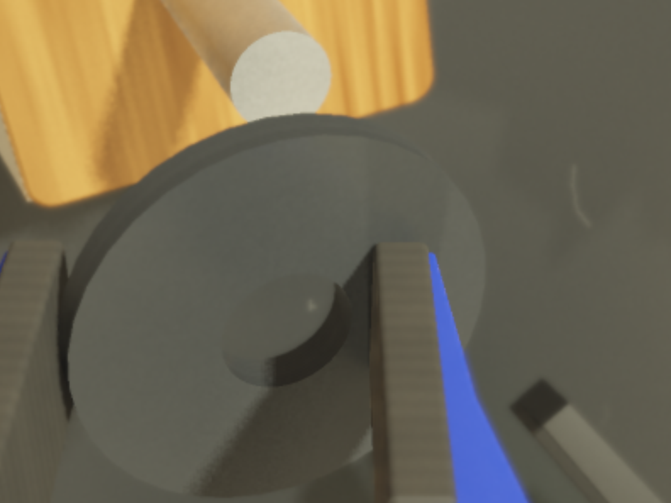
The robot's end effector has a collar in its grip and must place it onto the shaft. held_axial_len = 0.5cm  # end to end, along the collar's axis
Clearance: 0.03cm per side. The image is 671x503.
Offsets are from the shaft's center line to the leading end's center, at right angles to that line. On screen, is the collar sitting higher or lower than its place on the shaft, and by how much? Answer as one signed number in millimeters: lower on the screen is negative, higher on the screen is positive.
-7 mm
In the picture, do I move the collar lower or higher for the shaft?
Move it higher in the picture.
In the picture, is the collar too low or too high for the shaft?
It's too low in the picture.
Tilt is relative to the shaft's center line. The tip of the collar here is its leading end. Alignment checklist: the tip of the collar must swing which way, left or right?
right
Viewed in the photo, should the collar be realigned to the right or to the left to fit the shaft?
Right
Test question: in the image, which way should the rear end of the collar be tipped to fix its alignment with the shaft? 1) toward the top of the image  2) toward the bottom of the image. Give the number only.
1
